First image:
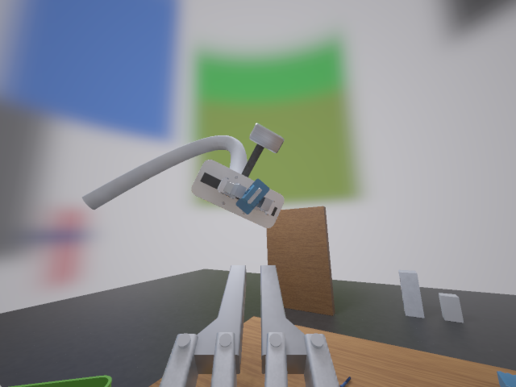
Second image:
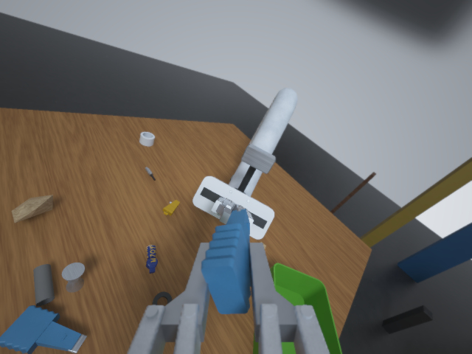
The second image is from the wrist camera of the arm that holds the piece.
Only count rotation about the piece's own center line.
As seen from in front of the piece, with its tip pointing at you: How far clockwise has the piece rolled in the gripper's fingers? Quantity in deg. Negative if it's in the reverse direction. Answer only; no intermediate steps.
15

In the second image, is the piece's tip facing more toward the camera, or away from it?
away

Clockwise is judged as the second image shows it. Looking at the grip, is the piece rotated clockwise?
no

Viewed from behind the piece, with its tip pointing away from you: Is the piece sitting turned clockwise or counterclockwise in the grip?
counterclockwise

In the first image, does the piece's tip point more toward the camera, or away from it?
toward
